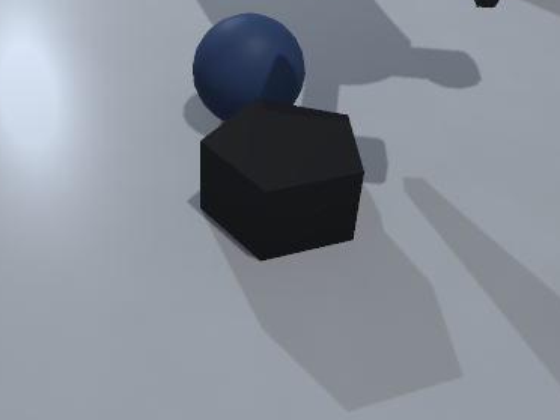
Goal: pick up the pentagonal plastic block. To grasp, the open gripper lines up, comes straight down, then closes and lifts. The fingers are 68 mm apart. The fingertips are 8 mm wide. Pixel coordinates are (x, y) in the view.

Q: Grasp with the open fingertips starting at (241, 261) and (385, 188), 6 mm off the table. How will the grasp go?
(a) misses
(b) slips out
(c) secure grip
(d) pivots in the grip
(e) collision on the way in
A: c
